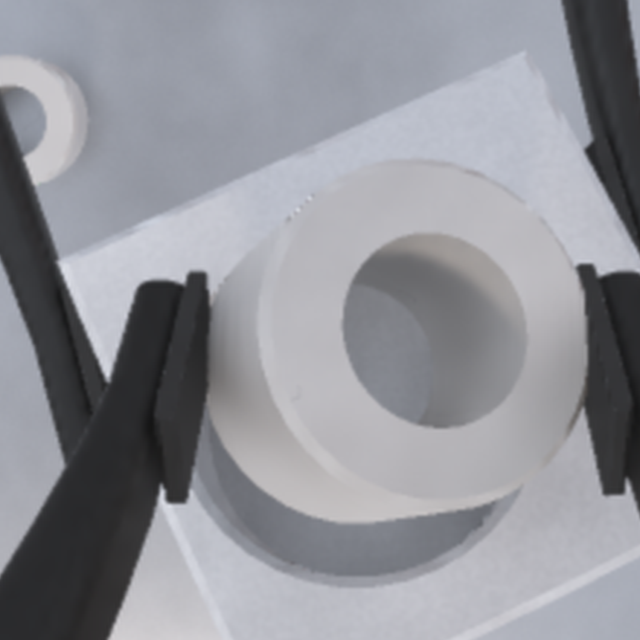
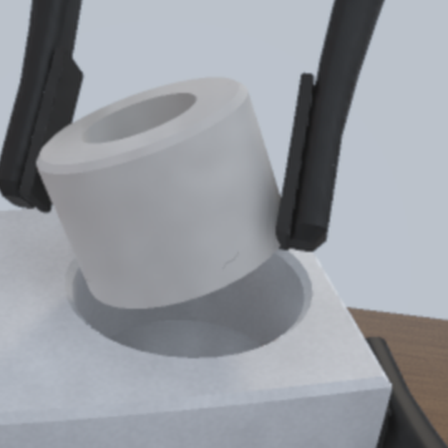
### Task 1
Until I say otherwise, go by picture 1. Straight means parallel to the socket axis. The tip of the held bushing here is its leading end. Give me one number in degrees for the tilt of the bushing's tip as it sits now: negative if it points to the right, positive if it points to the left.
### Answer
+21°

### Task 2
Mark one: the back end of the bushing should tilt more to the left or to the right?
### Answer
left

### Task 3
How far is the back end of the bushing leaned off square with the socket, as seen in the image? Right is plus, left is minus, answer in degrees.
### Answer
21°

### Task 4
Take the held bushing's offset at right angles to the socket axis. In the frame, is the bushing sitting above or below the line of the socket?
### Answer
Above
